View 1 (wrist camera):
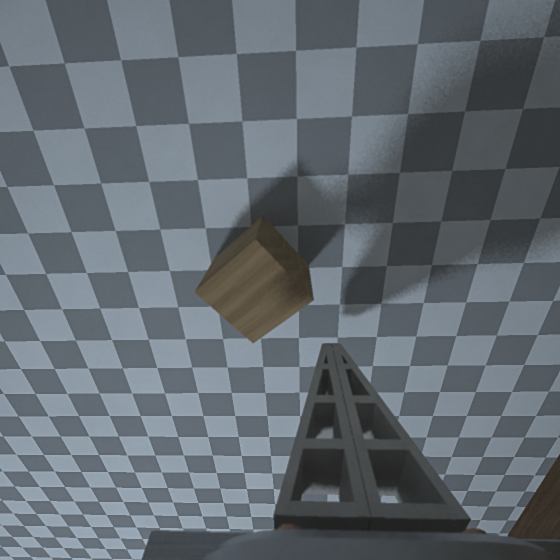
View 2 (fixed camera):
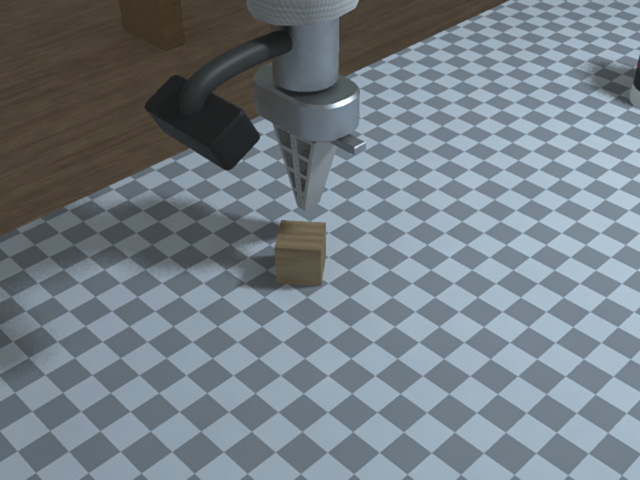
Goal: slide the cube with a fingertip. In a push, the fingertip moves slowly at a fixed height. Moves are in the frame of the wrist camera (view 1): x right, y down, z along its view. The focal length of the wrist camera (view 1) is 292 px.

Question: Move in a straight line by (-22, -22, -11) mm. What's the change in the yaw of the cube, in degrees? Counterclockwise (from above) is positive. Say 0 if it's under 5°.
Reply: 0

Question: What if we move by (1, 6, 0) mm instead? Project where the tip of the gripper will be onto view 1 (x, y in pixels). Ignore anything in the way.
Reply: (333, 370)
